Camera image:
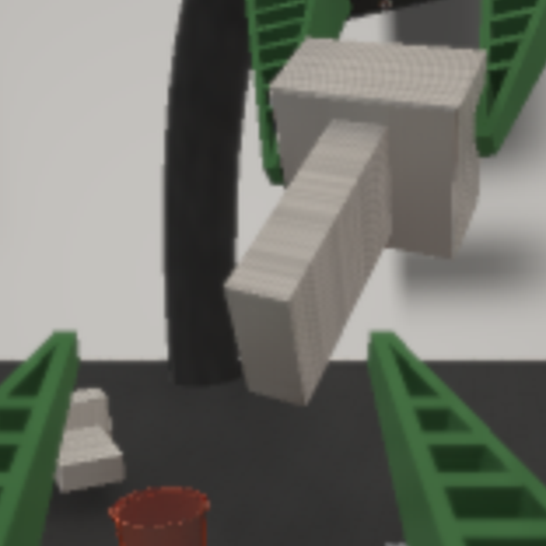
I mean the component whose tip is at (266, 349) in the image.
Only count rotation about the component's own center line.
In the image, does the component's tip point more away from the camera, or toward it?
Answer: Toward
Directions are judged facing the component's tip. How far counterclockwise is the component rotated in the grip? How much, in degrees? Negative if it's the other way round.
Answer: -12
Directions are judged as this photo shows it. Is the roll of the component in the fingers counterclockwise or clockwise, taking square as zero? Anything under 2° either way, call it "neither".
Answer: Clockwise
